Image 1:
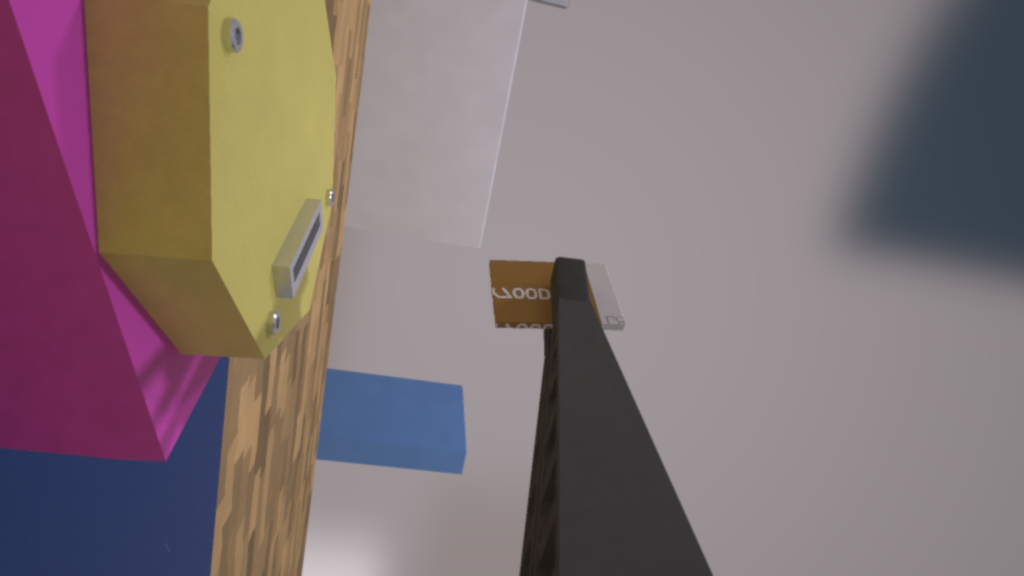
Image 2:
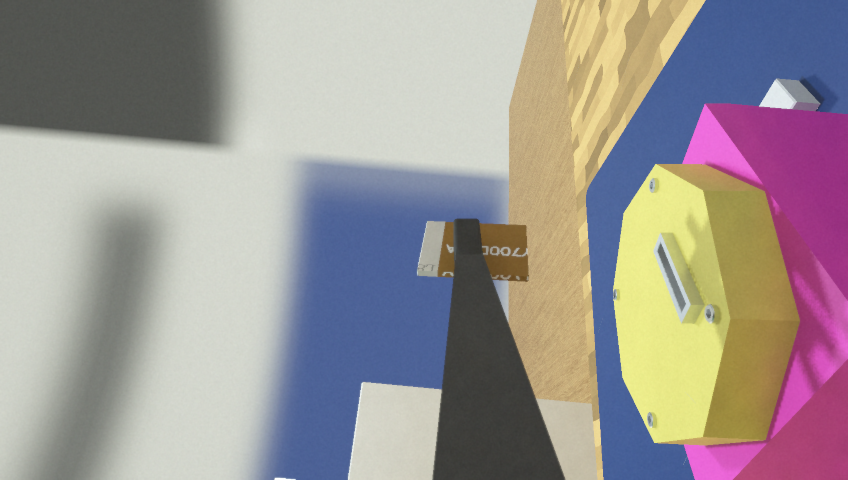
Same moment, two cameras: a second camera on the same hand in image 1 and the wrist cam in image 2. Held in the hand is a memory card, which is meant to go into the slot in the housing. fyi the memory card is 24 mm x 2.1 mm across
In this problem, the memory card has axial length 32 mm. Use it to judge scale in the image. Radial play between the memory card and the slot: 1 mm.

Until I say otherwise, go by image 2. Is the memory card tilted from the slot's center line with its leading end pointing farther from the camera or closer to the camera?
Closer

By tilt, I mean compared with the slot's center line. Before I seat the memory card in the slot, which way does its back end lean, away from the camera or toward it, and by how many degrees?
Away from the camera, by 3 degrees.

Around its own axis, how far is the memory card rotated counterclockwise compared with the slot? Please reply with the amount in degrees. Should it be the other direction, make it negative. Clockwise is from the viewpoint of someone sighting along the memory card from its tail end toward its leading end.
4

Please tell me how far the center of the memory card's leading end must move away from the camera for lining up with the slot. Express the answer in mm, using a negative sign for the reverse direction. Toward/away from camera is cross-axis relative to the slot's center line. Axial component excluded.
6.8

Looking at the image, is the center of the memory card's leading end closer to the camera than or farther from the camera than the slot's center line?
Closer

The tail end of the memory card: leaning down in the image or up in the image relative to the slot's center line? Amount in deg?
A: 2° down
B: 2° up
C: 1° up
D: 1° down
B

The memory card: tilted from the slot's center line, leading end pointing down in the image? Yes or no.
Yes
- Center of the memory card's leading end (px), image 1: (492, 291)
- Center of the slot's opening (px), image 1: (308, 245)
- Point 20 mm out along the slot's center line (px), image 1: (394, 252)
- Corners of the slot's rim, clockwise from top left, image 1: (319, 211), (320, 225), (294, 284), (293, 269)
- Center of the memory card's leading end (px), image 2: (527, 251)
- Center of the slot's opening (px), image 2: (670, 275)
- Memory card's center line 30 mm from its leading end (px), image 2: (428, 247)
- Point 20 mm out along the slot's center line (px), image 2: (603, 273)
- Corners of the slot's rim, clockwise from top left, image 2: (660, 242), (685, 303), (681, 312), (656, 250)
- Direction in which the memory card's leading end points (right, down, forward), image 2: [0.99, 0.05, -0.13]
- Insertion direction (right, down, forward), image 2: [1.00, 0.02, -0.08]
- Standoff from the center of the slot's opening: 44.6 mm
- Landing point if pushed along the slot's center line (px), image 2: (680, 255)
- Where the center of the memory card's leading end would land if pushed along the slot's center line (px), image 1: (310, 278)

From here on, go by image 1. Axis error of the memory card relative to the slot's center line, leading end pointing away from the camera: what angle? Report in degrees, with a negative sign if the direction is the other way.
-2
